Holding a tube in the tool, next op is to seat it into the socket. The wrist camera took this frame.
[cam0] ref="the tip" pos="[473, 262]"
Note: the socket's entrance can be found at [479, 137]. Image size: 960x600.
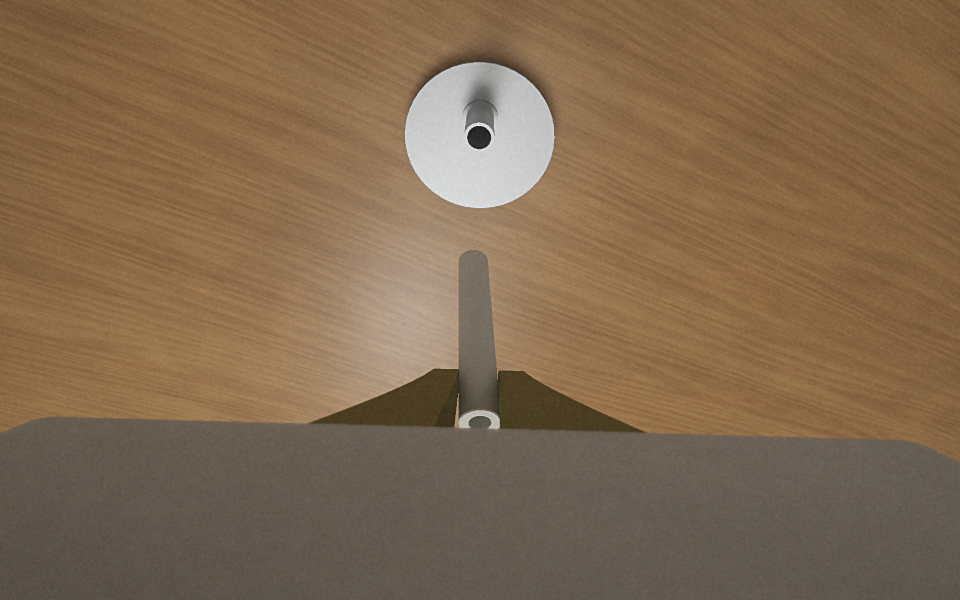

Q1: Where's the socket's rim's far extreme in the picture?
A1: [478, 149]
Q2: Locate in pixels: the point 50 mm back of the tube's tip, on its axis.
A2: [477, 363]
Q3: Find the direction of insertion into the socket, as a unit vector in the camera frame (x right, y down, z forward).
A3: [0.02, -0.65, 0.76]
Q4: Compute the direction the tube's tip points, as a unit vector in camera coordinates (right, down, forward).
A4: [-0.03, -0.63, 0.78]
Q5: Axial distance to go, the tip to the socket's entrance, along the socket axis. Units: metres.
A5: 0.0849 m
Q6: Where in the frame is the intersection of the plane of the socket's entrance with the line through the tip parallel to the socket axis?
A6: [478, 159]
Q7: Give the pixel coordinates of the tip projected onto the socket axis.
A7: [474, 236]
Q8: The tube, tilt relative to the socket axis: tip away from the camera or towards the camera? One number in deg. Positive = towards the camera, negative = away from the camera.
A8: -2
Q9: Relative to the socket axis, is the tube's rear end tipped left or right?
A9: Right
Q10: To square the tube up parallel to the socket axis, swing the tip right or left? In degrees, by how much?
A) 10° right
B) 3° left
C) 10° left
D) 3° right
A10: D
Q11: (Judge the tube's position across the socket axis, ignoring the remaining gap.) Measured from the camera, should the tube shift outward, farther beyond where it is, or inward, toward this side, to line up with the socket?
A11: Inward
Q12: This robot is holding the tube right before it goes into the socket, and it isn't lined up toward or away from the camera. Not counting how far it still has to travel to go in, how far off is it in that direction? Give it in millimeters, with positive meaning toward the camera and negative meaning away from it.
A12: -11.0 mm
